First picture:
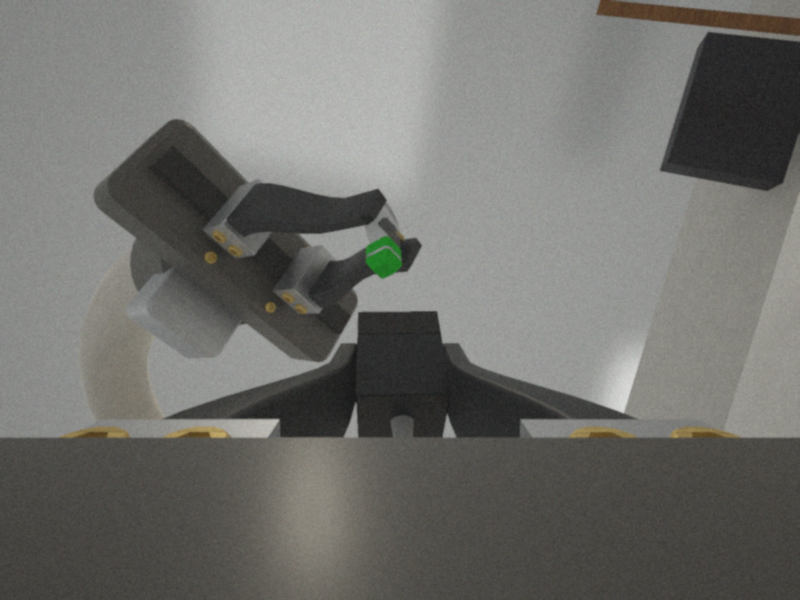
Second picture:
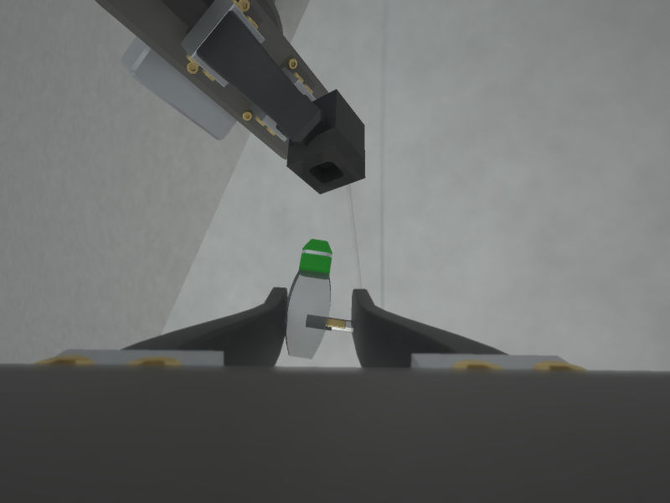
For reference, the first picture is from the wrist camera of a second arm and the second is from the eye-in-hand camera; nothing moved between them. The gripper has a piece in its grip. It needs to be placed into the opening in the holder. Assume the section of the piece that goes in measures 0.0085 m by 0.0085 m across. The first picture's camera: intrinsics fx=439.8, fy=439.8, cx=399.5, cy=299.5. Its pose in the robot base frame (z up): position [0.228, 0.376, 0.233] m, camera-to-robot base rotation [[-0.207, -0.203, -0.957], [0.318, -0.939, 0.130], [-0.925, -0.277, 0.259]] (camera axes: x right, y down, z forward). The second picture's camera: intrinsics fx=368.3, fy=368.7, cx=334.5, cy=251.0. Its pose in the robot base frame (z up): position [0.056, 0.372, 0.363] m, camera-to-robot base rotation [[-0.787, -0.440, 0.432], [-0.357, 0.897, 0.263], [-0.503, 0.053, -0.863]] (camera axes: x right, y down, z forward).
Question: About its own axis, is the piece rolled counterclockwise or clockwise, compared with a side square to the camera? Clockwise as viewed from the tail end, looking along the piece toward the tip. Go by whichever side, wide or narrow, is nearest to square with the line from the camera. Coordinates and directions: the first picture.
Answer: clockwise
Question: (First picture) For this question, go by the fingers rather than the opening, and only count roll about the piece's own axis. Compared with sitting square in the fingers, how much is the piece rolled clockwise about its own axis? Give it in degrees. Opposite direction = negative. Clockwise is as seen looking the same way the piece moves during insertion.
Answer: 0
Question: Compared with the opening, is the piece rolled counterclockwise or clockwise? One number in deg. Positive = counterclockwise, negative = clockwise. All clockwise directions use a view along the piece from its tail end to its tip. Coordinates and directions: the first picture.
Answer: -36
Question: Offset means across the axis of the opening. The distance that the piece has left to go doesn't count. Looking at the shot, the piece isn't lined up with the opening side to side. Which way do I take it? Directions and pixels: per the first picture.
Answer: Right
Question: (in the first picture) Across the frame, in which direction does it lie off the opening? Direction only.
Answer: left
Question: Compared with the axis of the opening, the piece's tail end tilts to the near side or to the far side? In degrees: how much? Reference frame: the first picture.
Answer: 8 deg to the near side
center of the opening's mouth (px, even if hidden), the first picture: [396, 337]
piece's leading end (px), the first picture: [384, 271]
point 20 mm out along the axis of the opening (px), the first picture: [393, 285]
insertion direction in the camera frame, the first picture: [0.05, 0.67, -0.74]
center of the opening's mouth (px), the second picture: [326, 173]
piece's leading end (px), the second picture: [319, 243]
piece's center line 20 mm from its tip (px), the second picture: [308, 310]
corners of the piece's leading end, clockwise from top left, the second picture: [310, 238], [328, 241], [327, 247], [310, 245]
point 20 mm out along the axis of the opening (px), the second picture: [324, 226]
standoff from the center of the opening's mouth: 26.5 mm
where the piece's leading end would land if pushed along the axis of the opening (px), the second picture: [322, 169]
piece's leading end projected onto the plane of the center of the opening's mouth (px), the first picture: [387, 337]
